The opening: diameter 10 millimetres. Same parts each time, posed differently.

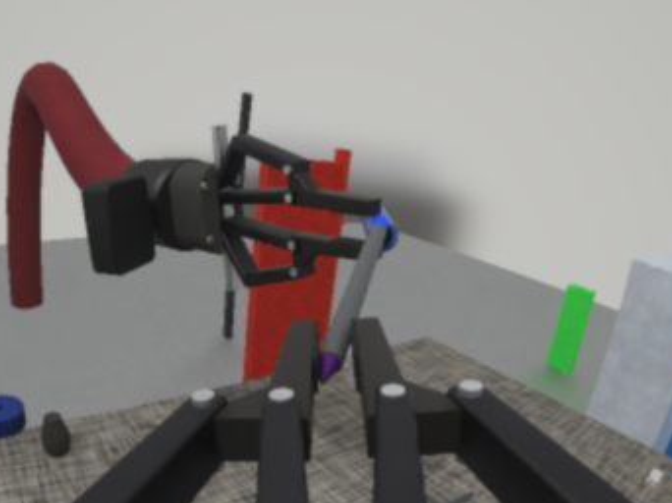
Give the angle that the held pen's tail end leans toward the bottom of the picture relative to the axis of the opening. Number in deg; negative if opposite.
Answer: 6
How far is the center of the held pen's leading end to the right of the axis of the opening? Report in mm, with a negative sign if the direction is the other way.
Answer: -1

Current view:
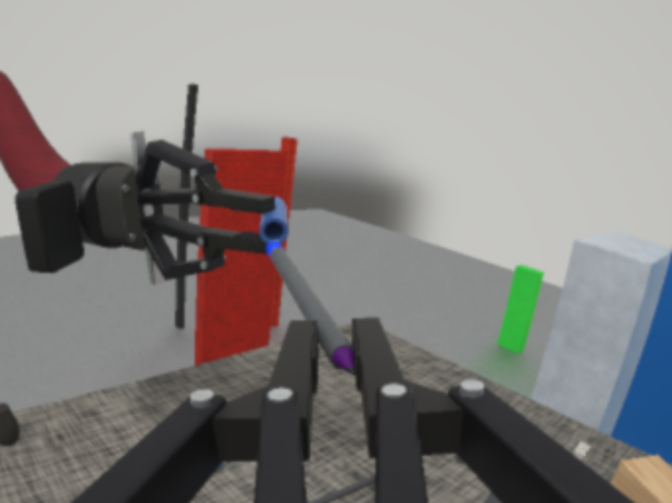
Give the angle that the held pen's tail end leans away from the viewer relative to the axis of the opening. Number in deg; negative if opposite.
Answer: -3
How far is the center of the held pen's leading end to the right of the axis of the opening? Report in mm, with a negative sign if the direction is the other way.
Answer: 0
